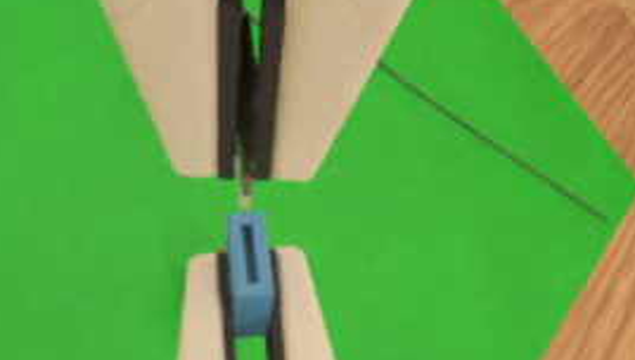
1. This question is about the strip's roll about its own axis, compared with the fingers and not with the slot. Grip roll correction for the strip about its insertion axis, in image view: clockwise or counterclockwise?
clockwise
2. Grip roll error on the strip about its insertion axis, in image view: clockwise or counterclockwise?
counterclockwise
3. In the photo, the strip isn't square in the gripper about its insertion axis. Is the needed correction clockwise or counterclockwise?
Clockwise
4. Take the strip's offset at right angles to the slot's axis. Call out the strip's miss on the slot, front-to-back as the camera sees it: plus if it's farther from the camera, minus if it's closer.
-1 mm
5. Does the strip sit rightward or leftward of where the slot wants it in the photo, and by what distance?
Leftward, 2 mm
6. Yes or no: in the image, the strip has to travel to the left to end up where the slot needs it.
No
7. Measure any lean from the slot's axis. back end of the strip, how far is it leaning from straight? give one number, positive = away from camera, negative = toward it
-3°
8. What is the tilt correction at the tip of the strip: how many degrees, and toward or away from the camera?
3° toward the camera
